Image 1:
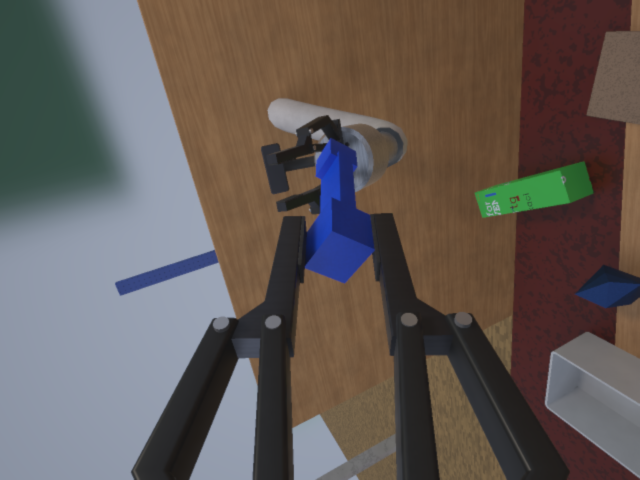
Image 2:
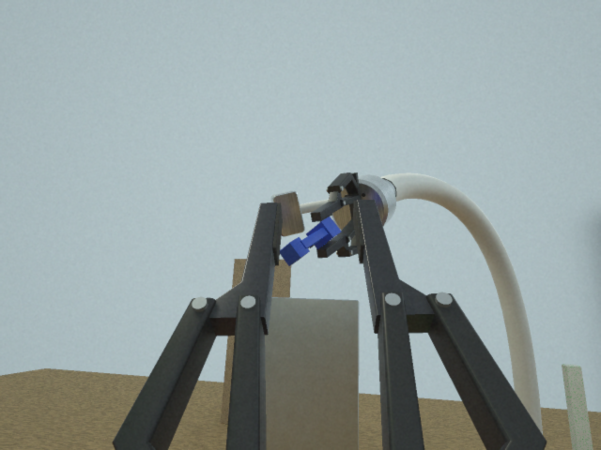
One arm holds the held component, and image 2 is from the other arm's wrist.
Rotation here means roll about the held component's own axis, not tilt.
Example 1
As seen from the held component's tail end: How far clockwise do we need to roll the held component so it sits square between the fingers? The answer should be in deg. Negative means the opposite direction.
-31.8
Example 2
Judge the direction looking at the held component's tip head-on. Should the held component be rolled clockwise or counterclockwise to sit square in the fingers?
Clockwise
